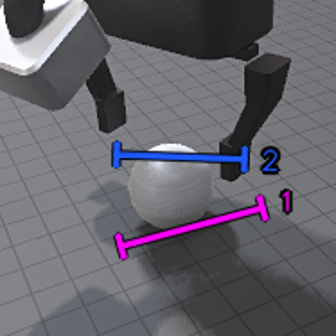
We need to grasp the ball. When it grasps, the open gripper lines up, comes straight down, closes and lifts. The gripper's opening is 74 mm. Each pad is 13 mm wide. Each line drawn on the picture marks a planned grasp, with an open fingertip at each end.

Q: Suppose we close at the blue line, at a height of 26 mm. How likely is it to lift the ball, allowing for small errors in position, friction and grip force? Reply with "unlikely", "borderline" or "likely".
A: unlikely
